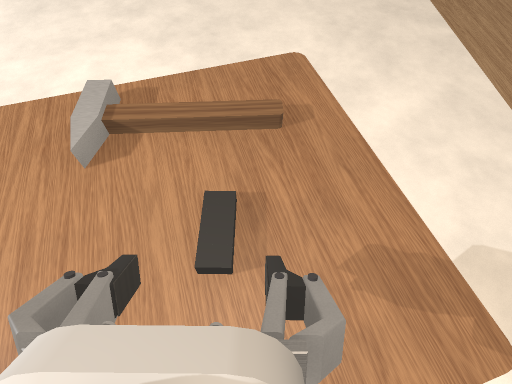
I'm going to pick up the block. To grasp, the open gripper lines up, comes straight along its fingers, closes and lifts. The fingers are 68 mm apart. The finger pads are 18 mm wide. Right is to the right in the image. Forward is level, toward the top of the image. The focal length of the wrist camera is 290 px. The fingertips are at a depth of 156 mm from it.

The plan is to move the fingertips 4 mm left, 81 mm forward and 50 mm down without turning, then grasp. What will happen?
The fingers miss it, and close on air.

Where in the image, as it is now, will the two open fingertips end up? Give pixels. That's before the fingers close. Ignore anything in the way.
[176, 194] and [257, 195]

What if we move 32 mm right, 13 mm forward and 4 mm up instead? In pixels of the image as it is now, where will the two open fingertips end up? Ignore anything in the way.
[199, 244] and [322, 245]
